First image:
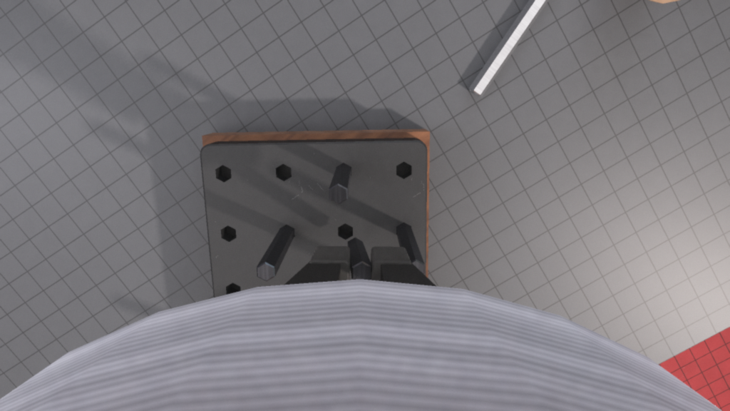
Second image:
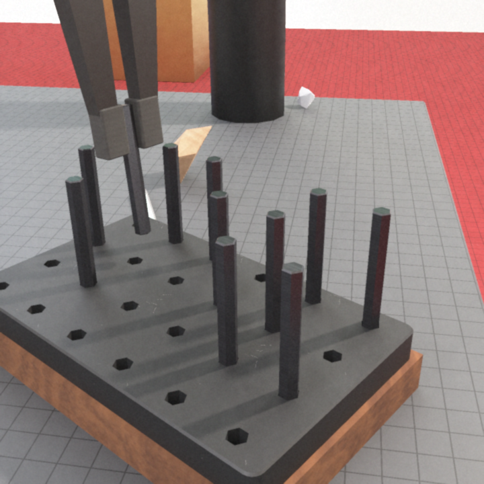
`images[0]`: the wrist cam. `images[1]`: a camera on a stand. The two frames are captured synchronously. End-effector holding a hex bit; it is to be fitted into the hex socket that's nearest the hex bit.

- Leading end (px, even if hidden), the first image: (355, 245)
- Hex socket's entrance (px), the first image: (345, 231)
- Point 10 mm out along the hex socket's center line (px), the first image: (344, 238)
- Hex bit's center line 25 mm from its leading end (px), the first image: (357, 256)
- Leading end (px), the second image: (143, 232)
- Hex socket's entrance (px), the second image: (134, 260)
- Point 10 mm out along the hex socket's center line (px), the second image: (132, 240)
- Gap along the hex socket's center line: 13 mm
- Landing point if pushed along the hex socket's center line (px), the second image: (145, 258)
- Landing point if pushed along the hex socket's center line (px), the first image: (355, 236)
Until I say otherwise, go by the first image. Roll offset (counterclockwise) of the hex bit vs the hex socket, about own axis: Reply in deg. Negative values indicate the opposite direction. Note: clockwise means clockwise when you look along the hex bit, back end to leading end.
-2
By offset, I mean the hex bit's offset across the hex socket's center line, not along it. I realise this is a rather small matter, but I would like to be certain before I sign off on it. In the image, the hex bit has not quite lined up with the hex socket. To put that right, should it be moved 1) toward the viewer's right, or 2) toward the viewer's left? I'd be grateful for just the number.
2
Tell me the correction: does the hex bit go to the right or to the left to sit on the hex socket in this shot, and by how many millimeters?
To the left, 4 millimeters
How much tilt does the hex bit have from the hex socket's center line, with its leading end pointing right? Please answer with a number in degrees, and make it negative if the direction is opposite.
-2
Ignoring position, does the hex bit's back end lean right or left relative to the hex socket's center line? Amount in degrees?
2° right
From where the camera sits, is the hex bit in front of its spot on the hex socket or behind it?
behind
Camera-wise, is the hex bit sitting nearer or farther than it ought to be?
farther
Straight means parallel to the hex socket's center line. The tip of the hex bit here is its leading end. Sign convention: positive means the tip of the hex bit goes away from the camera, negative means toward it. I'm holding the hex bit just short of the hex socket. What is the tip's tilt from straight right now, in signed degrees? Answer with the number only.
10
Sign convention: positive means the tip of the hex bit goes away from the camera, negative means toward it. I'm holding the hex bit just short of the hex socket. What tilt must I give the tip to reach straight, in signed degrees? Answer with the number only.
-10
